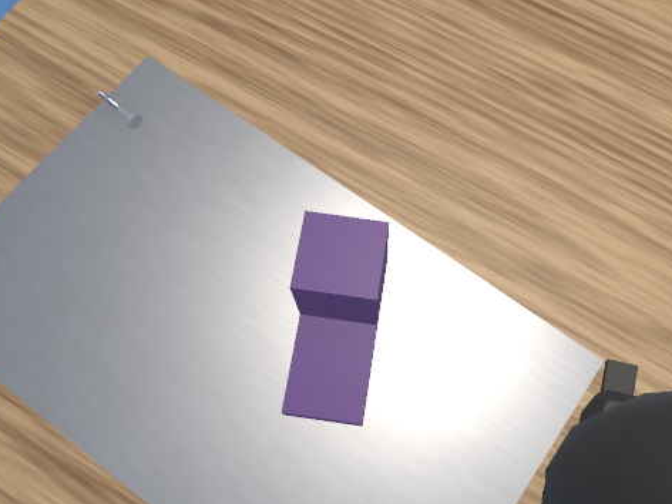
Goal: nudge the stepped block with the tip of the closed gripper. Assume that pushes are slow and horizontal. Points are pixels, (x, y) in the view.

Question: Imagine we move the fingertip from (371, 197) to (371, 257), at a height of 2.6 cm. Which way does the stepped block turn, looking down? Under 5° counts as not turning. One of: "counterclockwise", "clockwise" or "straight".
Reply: clockwise

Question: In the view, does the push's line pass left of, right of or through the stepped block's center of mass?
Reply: Right of it

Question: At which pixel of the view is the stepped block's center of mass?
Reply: (340, 291)

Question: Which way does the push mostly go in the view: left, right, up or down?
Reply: down
